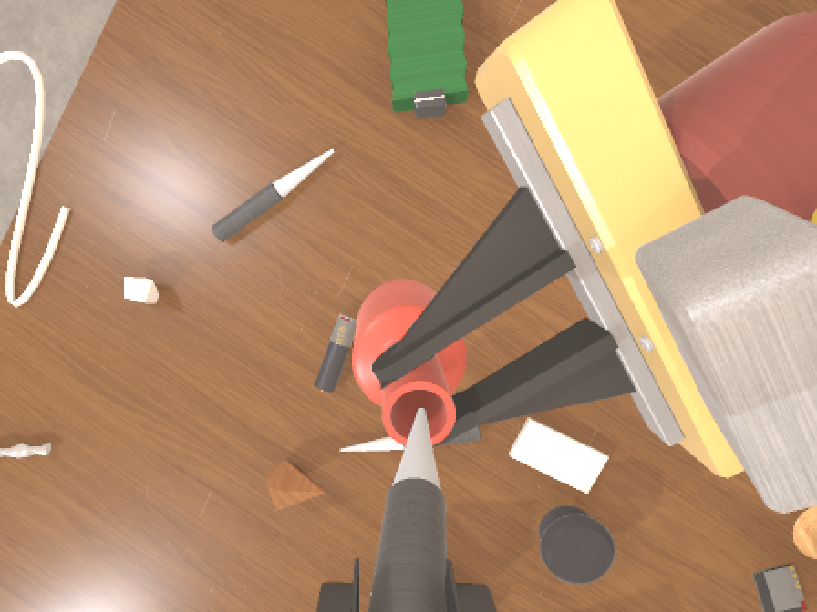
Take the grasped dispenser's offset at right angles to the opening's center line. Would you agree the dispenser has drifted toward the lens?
Yes
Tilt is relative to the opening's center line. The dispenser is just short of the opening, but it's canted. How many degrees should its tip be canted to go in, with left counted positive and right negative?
+6°
